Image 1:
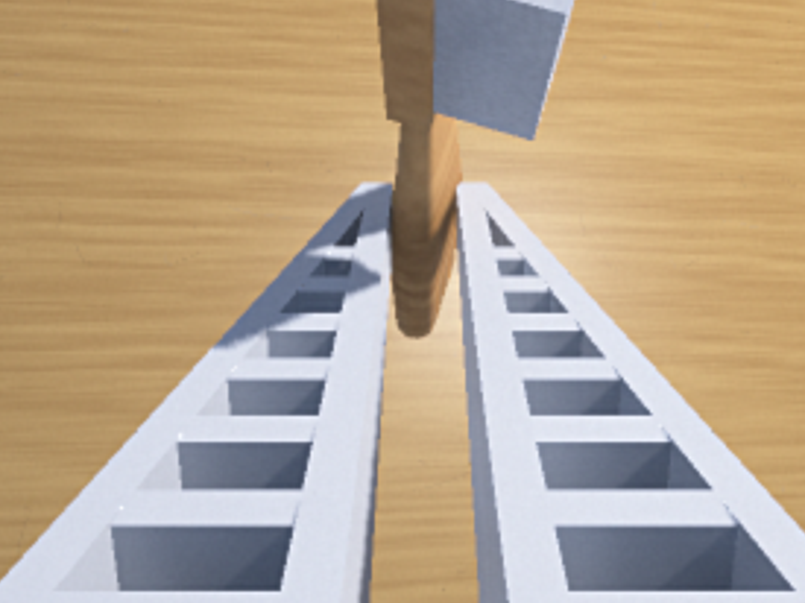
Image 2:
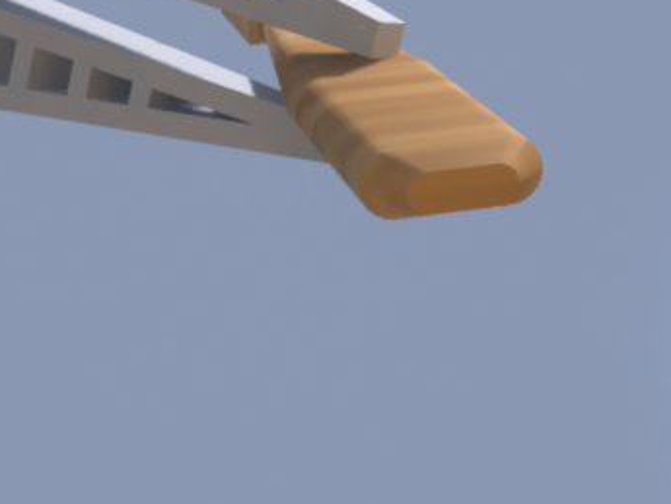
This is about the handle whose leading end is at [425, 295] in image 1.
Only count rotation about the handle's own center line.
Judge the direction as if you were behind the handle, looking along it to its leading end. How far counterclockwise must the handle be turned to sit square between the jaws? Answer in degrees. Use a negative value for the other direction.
18
